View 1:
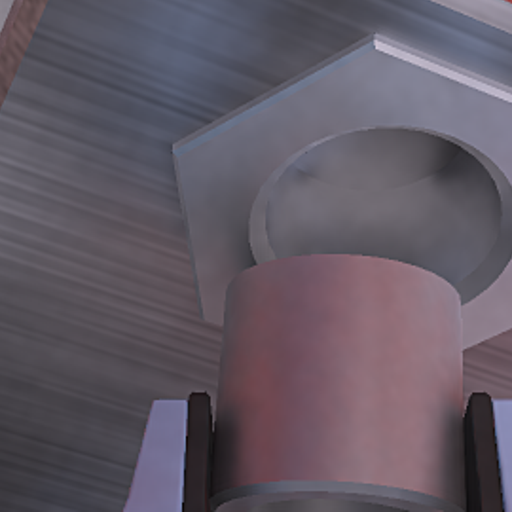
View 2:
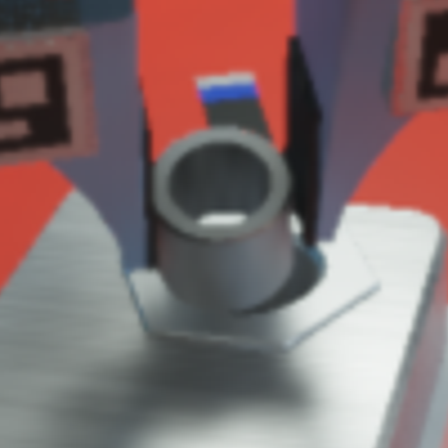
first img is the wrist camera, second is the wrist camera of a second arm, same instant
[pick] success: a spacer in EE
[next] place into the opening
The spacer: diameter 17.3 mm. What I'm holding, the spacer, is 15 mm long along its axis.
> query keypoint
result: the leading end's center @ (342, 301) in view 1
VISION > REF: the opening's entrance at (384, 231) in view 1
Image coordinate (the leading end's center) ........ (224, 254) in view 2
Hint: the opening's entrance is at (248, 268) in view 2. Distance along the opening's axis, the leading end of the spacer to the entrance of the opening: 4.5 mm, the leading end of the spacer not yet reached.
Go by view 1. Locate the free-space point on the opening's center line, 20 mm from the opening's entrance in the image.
(405, 457)
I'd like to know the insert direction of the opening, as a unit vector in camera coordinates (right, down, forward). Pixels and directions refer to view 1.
[0.00, -0.54, 0.84]
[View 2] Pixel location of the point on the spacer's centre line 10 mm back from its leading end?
(221, 208)
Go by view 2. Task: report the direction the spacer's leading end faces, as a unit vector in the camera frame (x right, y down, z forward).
[-0.07, 0.61, 0.79]
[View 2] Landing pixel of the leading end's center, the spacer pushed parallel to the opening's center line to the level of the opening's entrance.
(226, 283)
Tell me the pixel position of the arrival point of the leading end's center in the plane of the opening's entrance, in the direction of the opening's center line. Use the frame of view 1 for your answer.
(340, 257)
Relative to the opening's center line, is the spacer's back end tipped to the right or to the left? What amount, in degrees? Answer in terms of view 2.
0°
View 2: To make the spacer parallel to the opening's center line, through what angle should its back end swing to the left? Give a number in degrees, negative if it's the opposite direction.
0
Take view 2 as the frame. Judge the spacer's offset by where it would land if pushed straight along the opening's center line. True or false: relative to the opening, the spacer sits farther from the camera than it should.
False
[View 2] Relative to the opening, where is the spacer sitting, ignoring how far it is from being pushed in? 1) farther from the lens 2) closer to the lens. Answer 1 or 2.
2
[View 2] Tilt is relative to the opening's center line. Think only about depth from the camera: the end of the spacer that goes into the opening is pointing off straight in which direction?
Away from the camera
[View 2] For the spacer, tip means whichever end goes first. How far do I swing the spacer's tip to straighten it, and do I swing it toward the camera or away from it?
23°, toward the camera
